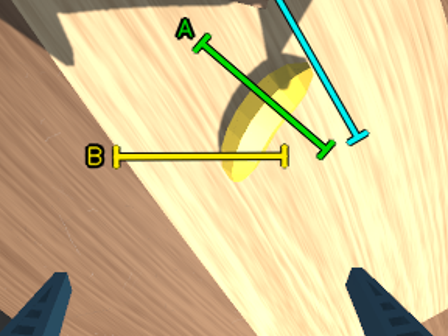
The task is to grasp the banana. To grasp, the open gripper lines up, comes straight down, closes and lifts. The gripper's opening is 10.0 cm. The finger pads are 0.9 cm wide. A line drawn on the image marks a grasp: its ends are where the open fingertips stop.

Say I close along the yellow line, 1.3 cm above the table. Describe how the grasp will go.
It slips out of the fingers as they lift.
